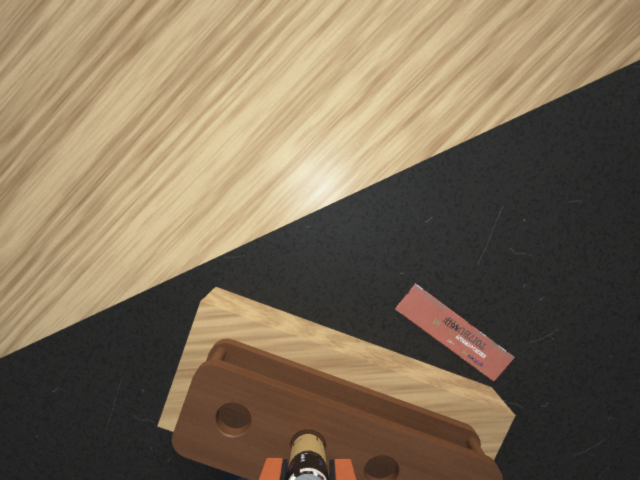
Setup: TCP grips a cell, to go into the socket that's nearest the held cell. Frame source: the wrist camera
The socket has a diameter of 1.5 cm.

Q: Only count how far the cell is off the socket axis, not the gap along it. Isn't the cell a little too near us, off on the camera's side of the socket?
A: No

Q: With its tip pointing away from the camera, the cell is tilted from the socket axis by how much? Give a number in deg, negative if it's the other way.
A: 23

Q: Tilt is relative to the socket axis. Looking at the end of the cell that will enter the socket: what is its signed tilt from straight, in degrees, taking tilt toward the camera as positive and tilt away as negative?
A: -23°

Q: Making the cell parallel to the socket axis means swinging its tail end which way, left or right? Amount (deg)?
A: 1 degree left
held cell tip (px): [307, 452]
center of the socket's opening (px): [307, 446]
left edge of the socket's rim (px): [290, 445]
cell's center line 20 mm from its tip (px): [307, 466]
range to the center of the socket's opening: 18.9 cm
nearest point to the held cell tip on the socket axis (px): [307, 450]
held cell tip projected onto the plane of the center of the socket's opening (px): [308, 448]
